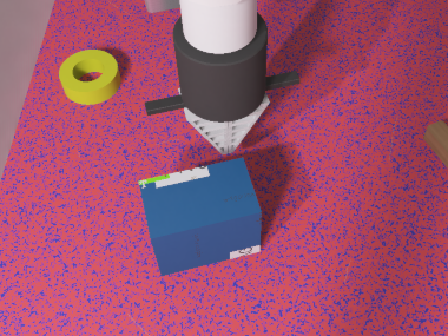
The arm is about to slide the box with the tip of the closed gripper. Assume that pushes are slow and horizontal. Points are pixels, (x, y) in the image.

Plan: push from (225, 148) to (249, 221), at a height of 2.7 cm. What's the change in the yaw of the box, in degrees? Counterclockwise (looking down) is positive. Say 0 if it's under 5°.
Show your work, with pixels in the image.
In the image, it goes mostly down.
The center of mass is at (201, 217). Projected to the push's height, it's at (202, 221).
The push's line passes right of the center of mass.
Pushing down, right of the center of mass, turns it clockwise.
Answer: -44
